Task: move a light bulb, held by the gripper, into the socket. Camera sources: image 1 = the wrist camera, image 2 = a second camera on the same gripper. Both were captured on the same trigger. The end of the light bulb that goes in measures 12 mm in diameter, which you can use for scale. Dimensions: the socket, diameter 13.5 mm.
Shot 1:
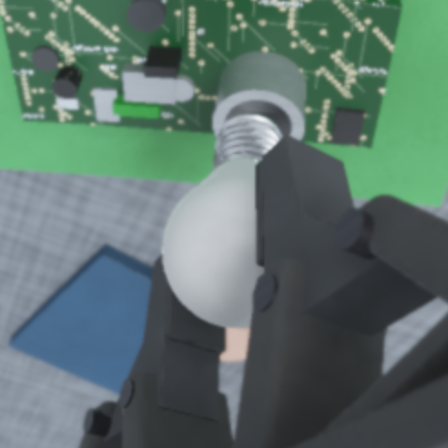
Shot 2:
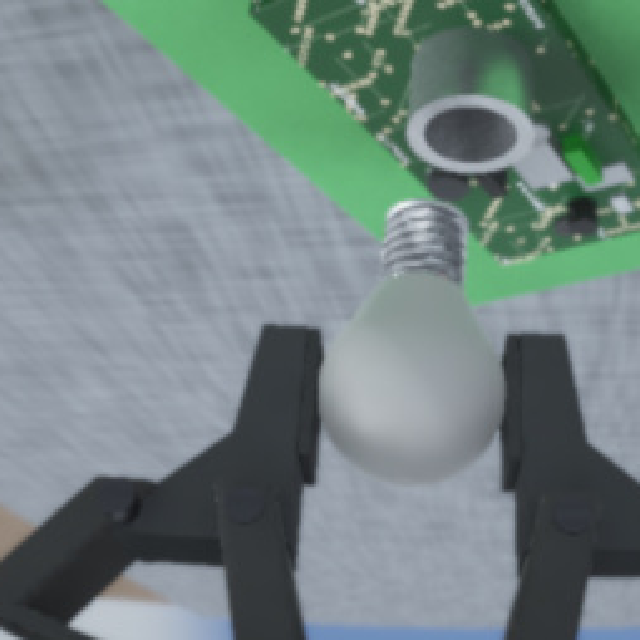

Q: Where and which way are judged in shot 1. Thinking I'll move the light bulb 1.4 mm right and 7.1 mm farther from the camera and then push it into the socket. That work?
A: Yes. It's already straight, so go ahead.
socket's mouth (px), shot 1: [258, 126]
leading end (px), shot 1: [249, 138]
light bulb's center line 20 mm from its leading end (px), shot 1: [243, 220]
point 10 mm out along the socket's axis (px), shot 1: [254, 160]
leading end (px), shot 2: [427, 220]
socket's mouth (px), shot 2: [470, 135]
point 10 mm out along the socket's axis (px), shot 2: [468, 193]
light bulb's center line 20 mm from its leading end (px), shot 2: [415, 348]
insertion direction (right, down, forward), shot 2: [0.04, -0.89, 0.46]
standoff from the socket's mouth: 11.8 mm
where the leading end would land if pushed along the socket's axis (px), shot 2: [431, 152]
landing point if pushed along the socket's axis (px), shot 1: [254, 97]
